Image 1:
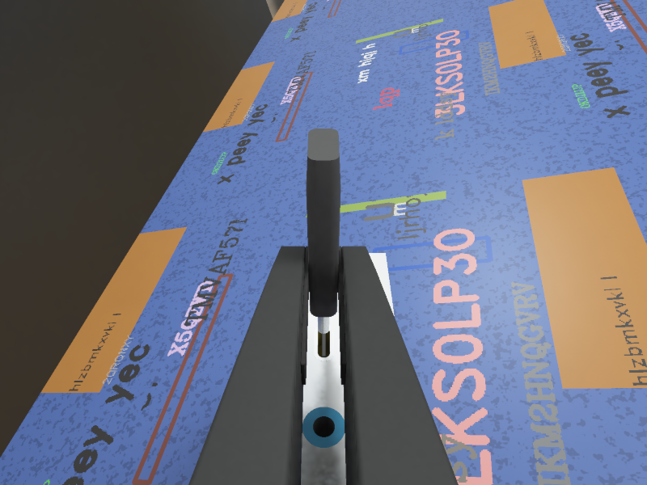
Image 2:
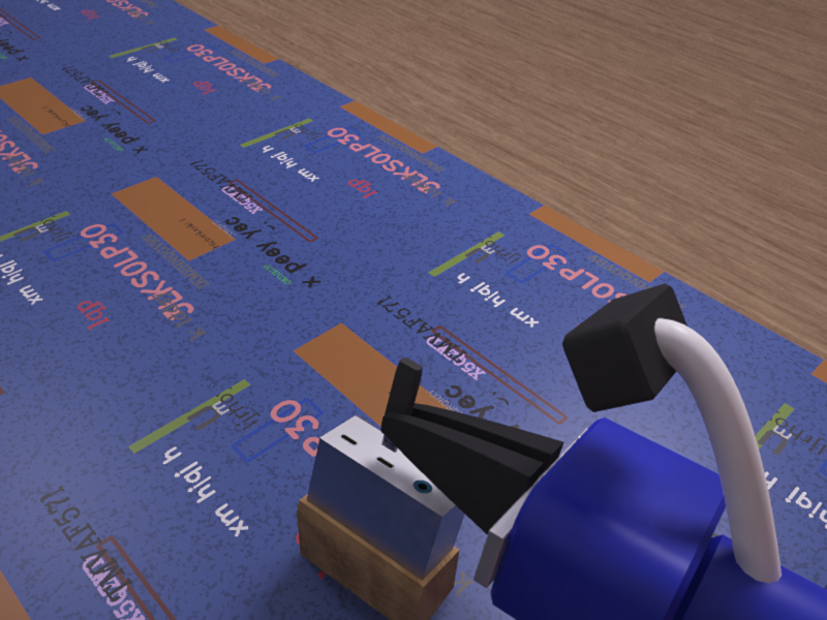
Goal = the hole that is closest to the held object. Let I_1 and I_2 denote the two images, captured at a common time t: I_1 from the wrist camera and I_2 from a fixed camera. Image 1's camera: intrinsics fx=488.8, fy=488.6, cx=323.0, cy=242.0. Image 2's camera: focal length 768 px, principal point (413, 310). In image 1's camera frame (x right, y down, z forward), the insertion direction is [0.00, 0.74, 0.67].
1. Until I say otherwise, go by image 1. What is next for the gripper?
It's lined up and straight, so push it straight in.
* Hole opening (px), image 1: (323, 342)
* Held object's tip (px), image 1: (323, 319)
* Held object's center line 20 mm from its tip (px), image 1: (323, 253)
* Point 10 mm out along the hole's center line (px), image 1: (323, 314)
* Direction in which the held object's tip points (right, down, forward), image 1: [0.00, 0.74, 0.67]
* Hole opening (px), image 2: (384, 462)
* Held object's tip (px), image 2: (389, 447)
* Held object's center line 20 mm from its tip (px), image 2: (398, 410)
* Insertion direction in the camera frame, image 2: [-0.22, 0.87, 0.44]
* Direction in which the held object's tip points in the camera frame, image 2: [-0.22, 0.87, 0.44]
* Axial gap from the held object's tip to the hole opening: 8.6 mm
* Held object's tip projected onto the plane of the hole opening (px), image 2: (385, 462)
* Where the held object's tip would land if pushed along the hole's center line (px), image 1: (323, 342)

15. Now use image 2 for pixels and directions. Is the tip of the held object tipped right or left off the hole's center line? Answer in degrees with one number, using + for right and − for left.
0

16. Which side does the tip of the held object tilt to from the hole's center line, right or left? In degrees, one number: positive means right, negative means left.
0
